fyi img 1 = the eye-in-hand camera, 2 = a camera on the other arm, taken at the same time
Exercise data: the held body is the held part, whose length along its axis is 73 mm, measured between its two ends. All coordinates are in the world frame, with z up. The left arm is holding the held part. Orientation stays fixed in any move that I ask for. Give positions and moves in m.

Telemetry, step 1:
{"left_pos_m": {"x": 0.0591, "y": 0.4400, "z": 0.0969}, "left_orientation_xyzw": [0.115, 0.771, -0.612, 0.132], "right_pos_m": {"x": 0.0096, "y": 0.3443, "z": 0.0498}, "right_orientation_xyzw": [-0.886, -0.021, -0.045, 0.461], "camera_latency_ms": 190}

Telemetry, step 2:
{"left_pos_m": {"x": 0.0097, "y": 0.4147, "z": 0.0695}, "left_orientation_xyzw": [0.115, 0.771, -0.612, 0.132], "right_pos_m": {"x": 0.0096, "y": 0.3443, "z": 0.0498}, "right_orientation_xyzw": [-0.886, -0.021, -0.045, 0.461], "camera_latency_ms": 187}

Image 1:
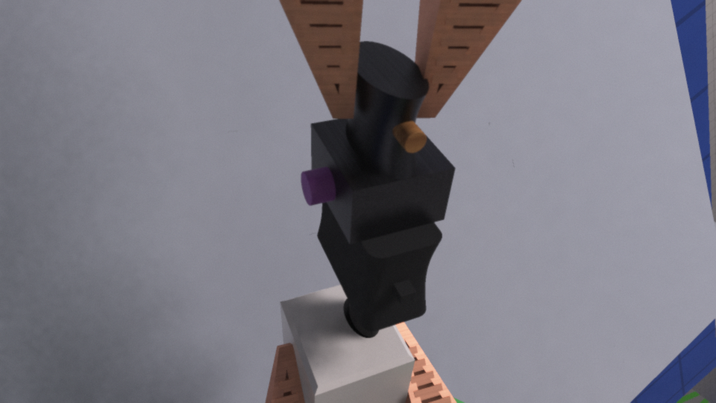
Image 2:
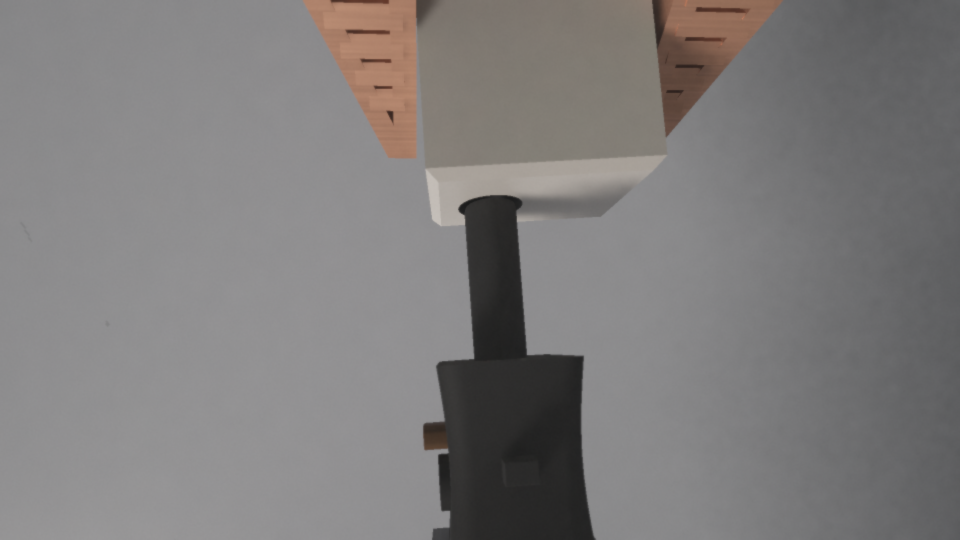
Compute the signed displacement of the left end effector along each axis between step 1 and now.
{"x": -0.0494, "y": -0.0253, "z": -0.0274}
